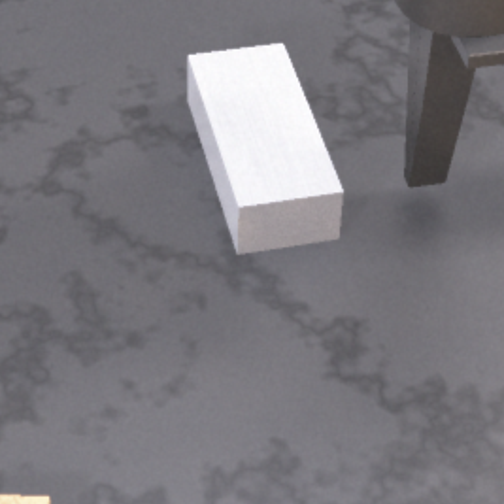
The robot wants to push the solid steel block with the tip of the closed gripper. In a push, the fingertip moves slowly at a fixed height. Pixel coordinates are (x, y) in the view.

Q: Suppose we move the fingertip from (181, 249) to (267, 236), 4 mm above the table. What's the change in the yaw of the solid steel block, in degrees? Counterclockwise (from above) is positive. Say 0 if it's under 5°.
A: 18
